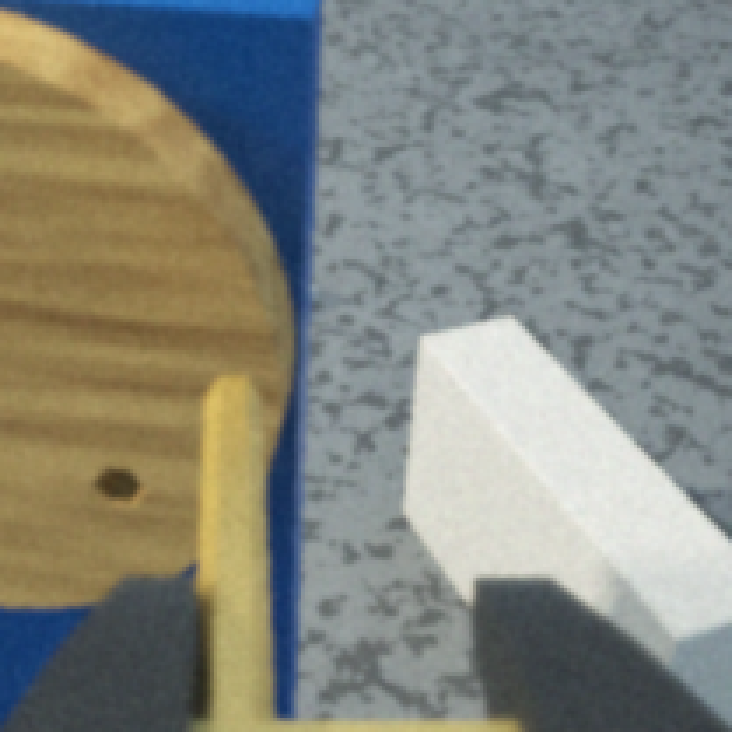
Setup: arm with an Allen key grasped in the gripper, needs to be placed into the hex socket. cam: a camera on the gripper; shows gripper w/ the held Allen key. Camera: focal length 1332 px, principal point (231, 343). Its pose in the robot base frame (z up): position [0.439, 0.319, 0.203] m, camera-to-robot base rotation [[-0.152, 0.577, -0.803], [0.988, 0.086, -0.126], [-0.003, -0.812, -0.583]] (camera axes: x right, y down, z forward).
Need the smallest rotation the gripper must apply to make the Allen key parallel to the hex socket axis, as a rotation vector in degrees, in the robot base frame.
[0, 11, -11]

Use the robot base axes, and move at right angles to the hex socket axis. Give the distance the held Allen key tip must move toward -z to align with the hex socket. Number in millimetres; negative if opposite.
23

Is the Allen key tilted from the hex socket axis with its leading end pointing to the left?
Yes

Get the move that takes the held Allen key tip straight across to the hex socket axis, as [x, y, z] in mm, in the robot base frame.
[-0.7, -16.3, -22.9]

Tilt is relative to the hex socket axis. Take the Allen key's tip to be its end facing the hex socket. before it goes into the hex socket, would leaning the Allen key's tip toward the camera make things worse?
no

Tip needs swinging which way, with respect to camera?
Toward the camera.

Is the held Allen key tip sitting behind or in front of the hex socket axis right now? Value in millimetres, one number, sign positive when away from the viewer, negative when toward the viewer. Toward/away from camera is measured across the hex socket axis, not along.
-27

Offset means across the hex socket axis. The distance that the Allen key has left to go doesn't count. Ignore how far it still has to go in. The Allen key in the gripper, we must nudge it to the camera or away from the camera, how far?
Away from the camera, 27 mm.

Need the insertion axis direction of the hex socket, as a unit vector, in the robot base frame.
[-1.00, 0.04, 0.00]
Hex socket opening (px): (119, 486)
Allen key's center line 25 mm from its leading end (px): (233, 520)
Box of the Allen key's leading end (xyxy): [207, 375, 258, 418]
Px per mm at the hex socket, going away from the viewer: 5.7
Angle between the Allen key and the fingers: 0.0°
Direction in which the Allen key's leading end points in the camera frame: [0.00, -0.42, 0.91]
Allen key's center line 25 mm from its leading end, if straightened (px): (181, 557)
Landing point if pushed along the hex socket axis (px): (246, 354)
